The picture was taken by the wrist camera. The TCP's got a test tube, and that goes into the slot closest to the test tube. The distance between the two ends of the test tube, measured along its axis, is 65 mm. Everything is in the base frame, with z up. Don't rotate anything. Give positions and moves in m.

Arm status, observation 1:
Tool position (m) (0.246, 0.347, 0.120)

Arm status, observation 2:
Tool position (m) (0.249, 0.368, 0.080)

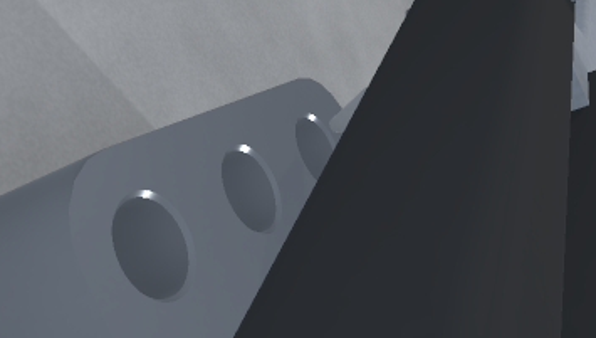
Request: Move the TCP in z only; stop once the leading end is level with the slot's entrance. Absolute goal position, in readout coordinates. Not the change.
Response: (0.249, 0.368, 0.075)
